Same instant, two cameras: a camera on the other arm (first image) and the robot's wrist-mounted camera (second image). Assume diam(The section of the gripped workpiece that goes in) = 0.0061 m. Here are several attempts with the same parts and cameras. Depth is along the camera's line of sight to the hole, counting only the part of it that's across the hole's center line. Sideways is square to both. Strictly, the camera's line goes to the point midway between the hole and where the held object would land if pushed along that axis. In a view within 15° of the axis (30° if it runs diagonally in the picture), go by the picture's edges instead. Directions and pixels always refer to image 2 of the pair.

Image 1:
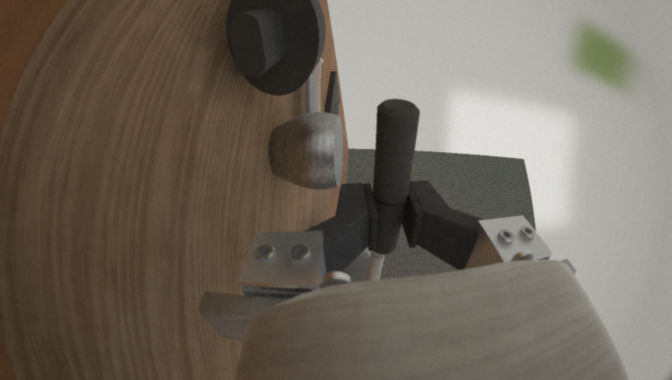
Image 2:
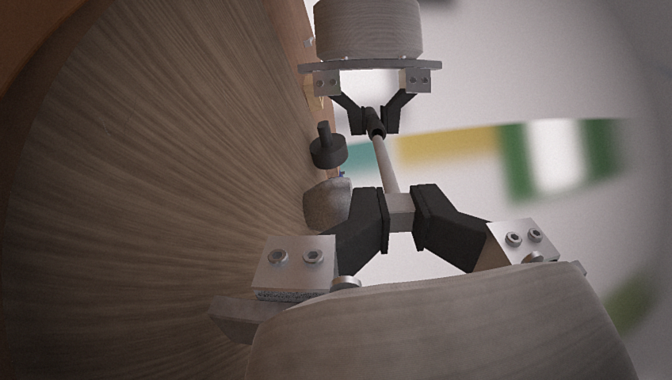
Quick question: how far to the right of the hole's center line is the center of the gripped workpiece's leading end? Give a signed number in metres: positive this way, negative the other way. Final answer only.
-0.0013

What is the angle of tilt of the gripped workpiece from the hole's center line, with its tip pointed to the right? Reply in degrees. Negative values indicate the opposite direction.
1

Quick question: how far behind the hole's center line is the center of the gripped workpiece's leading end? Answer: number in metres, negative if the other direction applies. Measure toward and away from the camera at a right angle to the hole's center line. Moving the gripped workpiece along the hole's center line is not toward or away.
0.0004

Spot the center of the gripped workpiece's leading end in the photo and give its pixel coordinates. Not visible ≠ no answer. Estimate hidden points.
[377, 139]

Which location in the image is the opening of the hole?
[377, 134]

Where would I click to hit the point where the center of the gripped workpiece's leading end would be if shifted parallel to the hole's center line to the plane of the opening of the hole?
[375, 135]

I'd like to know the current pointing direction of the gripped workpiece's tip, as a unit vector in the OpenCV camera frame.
[0.04, -0.55, 0.83]

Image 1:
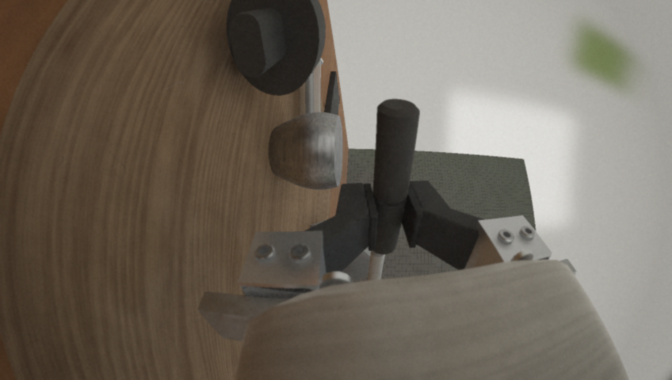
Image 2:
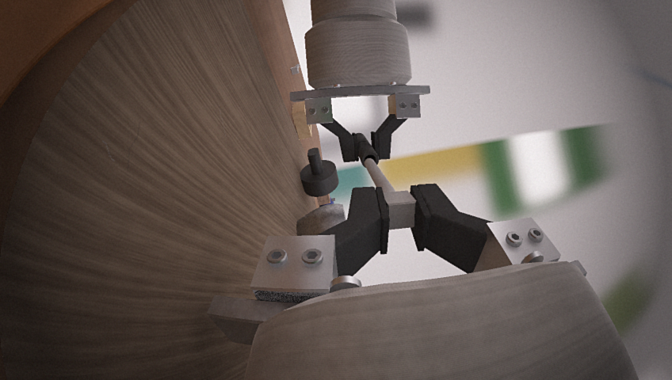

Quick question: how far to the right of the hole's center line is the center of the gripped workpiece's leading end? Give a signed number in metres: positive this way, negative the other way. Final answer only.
-0.0014

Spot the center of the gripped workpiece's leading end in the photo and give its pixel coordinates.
[369, 162]

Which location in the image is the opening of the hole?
[370, 160]

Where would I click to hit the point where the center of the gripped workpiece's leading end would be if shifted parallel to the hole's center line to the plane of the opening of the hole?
[367, 160]

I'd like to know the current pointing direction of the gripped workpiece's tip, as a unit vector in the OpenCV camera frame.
[-0.02, -0.34, 0.94]

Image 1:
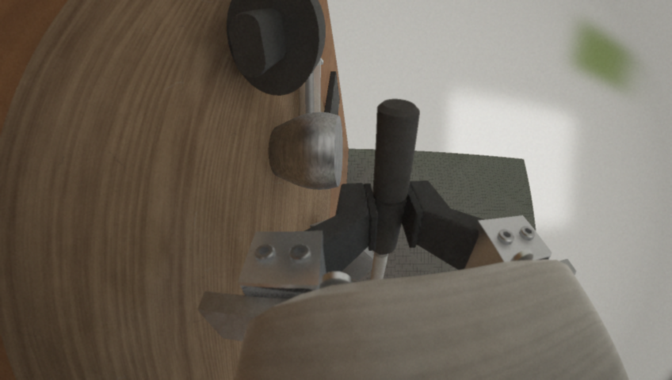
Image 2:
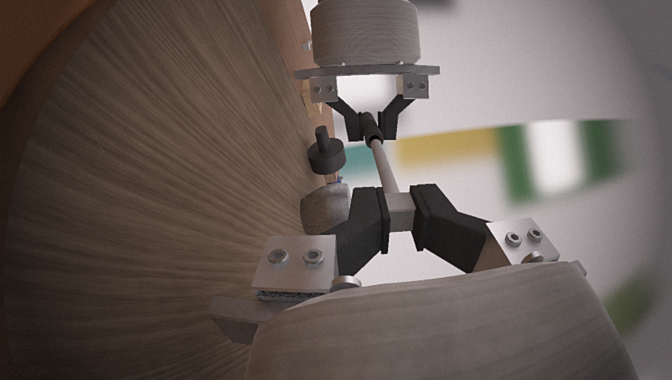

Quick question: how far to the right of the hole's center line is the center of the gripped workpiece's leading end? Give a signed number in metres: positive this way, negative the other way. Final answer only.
0.0000

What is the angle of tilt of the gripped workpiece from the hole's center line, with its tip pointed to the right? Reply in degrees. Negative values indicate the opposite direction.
0

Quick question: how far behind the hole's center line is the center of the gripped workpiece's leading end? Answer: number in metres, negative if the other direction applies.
0.0000

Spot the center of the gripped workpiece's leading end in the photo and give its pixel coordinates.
[375, 143]

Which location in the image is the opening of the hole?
[374, 140]

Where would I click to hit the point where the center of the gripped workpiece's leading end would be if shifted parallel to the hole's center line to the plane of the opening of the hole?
[374, 140]

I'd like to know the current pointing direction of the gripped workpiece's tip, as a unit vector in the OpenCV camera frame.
[0.03, -0.52, 0.86]
